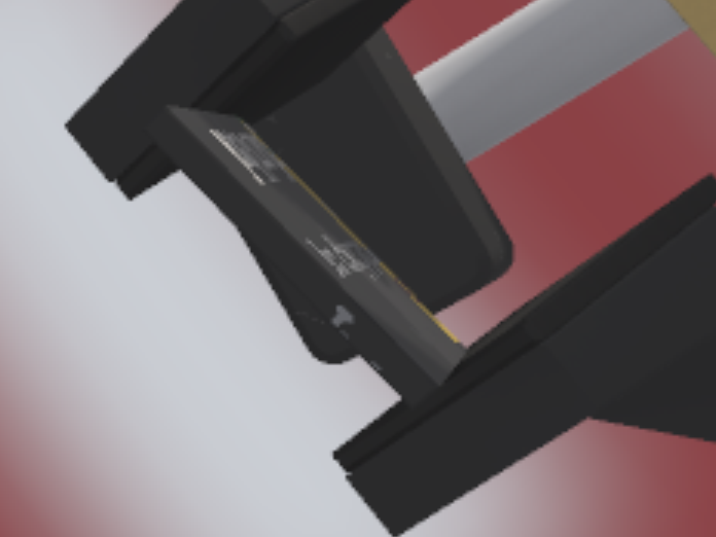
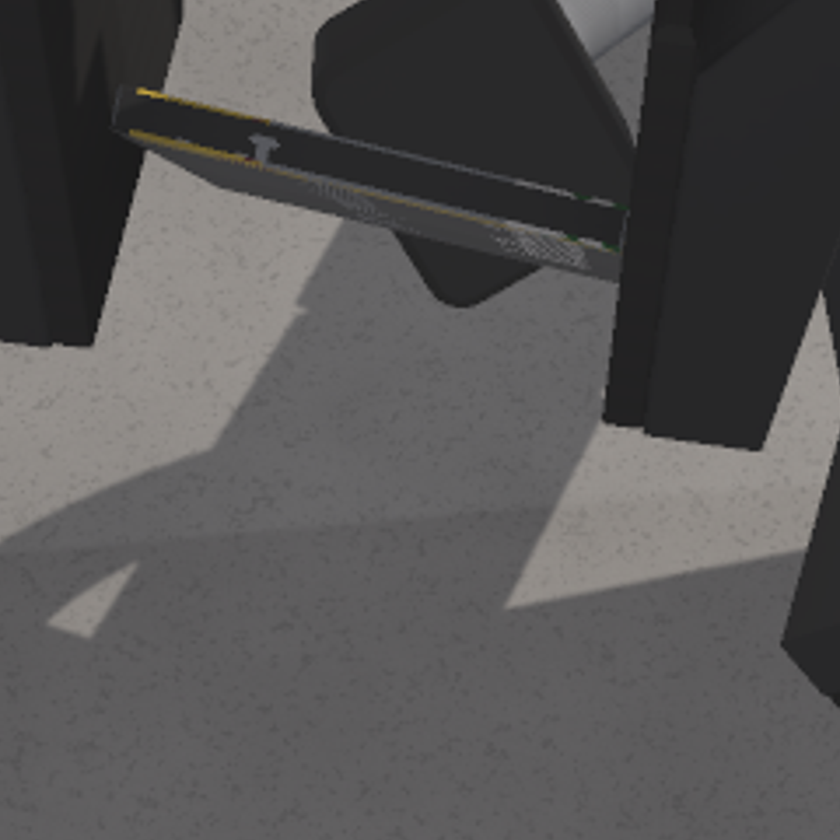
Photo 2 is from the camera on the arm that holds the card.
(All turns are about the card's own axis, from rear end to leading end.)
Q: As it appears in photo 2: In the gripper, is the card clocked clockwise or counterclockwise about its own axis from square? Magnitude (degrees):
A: clockwise, 5.1°

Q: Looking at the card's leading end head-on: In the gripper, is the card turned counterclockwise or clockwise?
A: counterclockwise

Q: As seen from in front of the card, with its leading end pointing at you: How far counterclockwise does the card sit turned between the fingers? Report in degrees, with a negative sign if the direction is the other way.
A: 5.1
